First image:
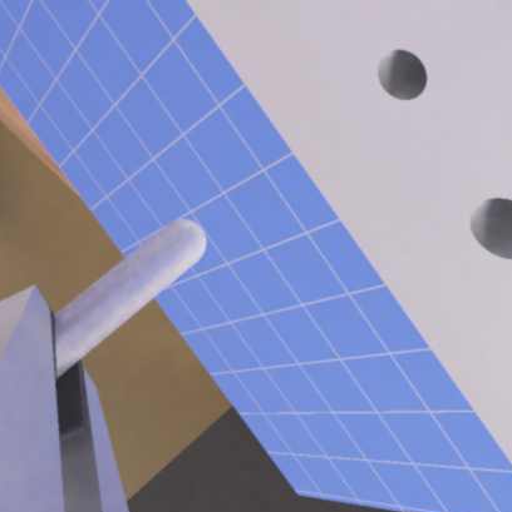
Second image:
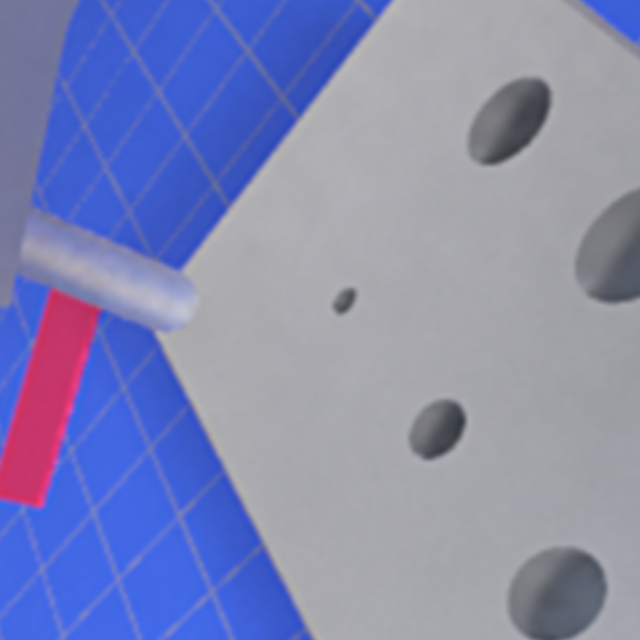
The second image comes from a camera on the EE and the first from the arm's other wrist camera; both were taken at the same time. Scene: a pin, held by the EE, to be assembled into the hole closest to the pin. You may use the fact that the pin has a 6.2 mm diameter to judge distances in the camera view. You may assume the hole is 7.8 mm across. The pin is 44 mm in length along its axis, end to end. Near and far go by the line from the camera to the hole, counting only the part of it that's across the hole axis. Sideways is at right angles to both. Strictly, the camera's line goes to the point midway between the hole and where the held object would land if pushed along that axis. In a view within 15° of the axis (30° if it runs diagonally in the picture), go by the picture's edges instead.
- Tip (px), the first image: (198, 229)
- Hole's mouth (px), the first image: (401, 75)
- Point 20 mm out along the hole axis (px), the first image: (310, 149)
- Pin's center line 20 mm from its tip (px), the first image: (85, 322)
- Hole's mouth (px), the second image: (436, 429)
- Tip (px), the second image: (189, 310)
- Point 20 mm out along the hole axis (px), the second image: (329, 379)
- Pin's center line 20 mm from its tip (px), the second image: (36, 245)
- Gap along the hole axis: 41.3 mm
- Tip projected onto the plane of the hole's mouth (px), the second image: (432, 424)
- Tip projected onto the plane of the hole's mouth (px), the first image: (397, 69)

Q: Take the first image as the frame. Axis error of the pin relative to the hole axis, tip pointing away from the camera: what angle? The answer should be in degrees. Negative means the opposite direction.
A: -1

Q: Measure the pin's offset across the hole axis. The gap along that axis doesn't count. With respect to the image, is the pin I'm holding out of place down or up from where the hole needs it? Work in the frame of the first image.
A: up

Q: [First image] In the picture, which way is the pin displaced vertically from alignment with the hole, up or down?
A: Up
